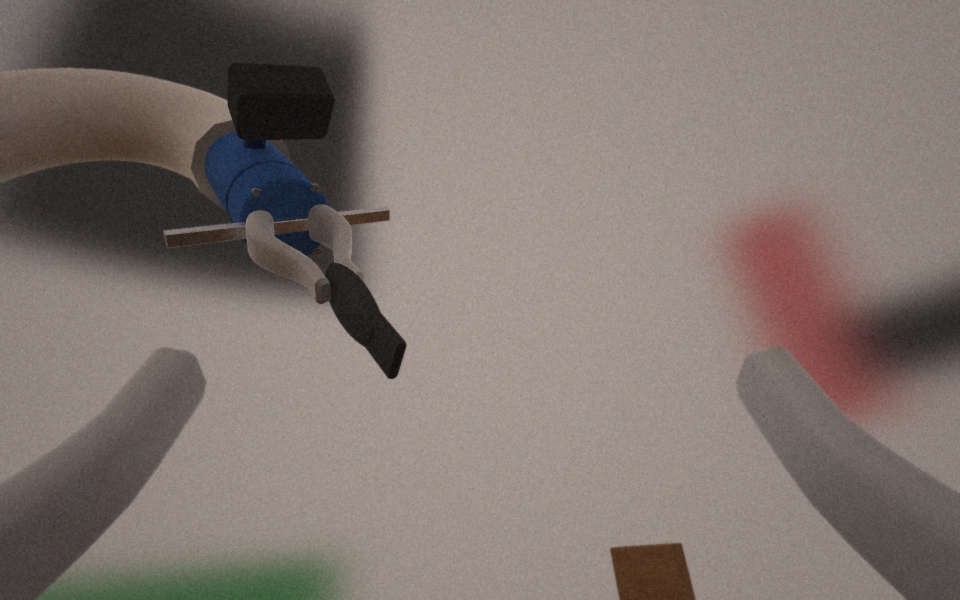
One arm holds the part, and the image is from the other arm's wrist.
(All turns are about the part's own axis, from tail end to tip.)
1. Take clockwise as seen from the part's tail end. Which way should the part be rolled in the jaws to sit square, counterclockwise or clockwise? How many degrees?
clockwise, 13°
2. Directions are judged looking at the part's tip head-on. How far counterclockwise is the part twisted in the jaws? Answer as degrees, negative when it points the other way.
-13
